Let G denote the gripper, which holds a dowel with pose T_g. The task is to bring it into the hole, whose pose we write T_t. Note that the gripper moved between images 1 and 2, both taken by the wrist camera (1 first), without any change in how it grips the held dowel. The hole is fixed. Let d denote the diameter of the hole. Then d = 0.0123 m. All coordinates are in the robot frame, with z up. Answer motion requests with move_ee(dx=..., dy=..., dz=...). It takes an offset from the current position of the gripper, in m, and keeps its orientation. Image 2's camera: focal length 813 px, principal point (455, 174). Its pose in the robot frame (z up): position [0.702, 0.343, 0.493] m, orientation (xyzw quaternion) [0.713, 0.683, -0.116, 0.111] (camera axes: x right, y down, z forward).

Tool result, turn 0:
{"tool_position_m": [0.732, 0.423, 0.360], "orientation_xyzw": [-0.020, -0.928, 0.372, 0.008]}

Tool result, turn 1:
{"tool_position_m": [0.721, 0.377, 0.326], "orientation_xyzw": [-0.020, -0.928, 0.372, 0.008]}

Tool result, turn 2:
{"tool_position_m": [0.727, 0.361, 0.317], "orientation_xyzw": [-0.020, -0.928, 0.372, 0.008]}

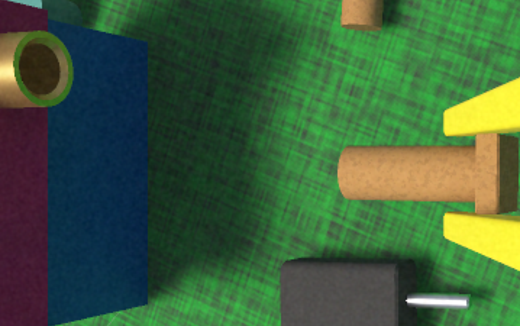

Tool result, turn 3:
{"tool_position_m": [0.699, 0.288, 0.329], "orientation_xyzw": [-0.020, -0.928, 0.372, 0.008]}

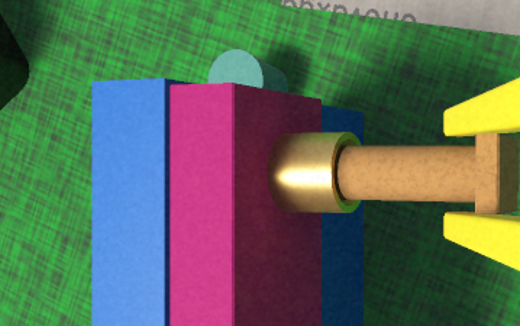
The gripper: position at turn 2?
[0.727, 0.361, 0.317]
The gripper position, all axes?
[0.699, 0.288, 0.329]
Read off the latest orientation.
[-0.020, -0.928, 0.372, 0.008]
